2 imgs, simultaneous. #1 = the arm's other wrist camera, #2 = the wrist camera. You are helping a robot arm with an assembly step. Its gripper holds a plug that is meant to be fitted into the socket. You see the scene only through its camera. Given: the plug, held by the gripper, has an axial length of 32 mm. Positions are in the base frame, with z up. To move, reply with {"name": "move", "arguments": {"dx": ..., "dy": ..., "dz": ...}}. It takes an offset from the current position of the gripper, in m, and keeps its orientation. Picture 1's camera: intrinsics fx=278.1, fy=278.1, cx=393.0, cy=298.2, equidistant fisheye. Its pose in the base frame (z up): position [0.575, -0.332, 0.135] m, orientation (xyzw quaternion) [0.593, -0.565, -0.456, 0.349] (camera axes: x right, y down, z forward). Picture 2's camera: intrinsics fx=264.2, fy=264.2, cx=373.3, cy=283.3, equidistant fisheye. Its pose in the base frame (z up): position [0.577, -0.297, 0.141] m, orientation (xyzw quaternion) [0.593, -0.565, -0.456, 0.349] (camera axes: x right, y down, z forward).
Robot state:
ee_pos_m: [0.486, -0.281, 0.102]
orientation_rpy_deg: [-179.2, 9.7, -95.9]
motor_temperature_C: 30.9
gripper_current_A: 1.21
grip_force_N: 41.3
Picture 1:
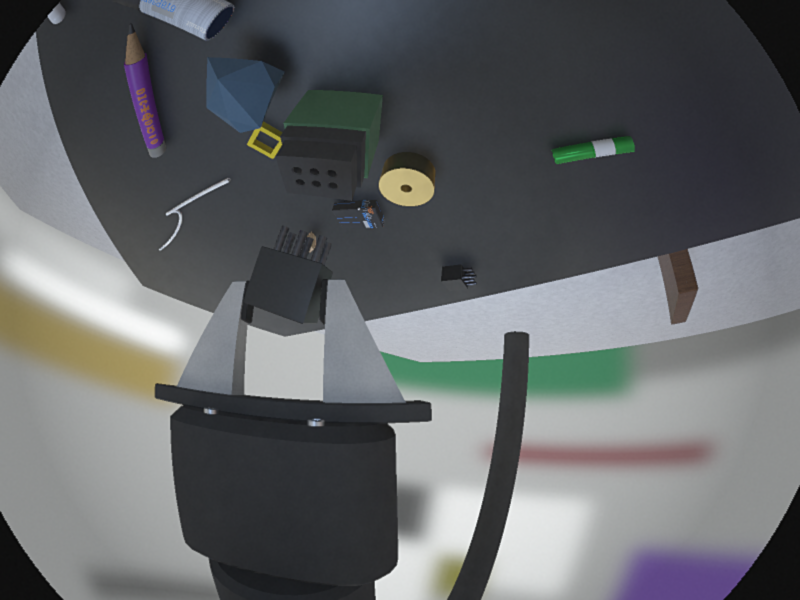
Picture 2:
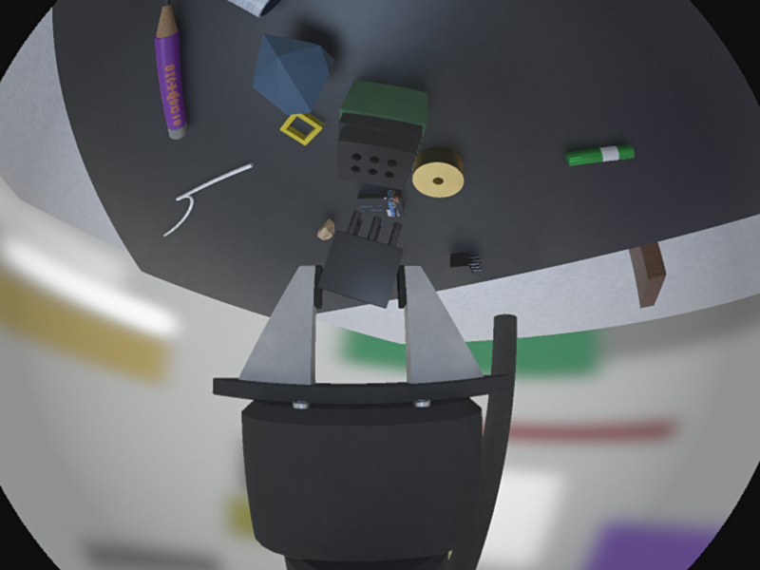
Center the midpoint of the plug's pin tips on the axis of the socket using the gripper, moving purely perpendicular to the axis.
{"name": "move", "arguments": {"dx": 0.000, "dy": 0.006, "dz": 0.000}}
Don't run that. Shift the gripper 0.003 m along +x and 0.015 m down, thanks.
{"name": "move", "arguments": {"dx": 0.003, "dy": 0.000, "dz": -0.015}}
